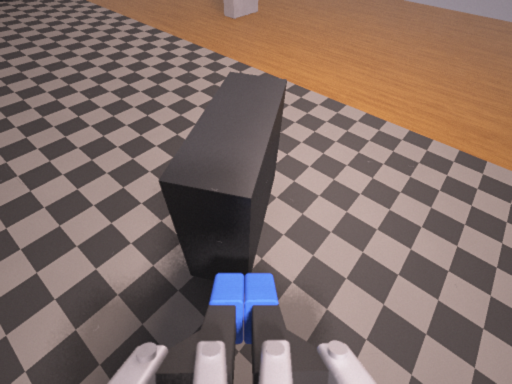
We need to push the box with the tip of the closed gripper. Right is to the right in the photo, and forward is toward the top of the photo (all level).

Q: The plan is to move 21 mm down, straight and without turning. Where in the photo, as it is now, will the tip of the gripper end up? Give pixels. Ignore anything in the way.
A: (243, 310)

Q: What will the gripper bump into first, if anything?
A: Nothing

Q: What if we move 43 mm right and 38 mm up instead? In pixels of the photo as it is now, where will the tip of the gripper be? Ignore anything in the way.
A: (393, 243)
